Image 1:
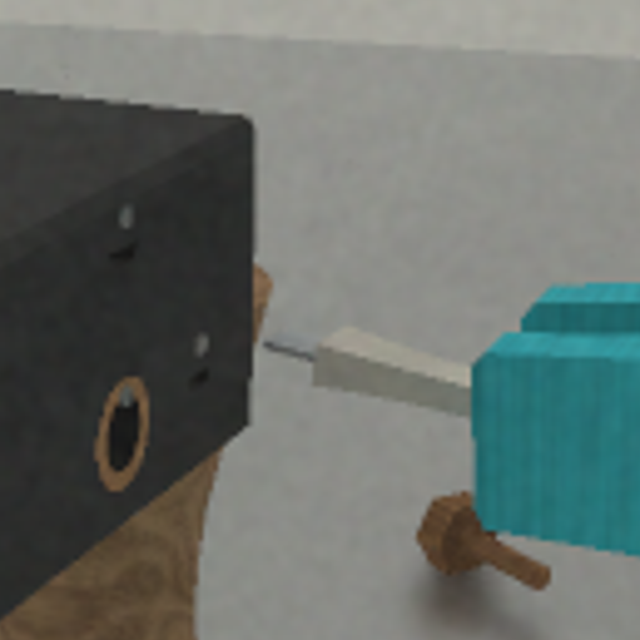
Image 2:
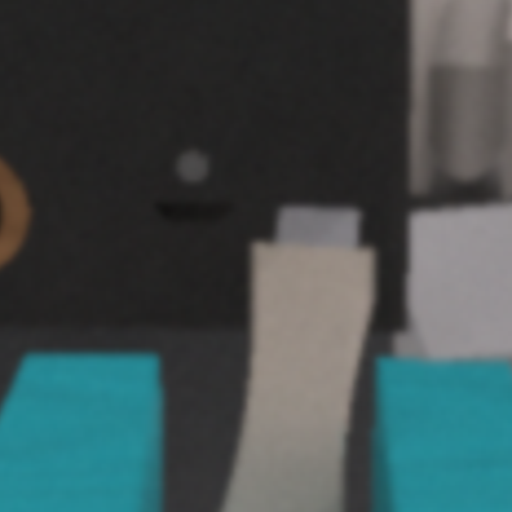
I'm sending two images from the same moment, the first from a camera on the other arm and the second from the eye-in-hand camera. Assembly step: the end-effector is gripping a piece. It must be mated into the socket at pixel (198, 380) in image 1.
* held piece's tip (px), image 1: x=272, y=339
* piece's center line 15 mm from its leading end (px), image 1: x=413, y=377
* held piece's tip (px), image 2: x=320, y=215
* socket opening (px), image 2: x=194, y=212
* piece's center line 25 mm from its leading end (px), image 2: x=288, y=493
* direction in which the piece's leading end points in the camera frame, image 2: [0.09, -0.43, 0.90]
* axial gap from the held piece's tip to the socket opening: 4.1 mm
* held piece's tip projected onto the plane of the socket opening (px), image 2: x=320, y=184
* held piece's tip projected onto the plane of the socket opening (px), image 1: x=234, y=334

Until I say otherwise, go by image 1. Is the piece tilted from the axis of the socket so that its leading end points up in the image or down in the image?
up

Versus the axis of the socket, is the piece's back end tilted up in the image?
no

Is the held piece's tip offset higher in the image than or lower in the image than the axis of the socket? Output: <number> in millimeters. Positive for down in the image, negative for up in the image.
-4.9

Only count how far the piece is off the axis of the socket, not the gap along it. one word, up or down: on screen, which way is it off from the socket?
up

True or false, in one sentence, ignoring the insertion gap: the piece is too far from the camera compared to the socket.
True, it is too far from the camera.

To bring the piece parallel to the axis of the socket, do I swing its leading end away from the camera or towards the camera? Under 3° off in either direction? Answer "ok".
ok
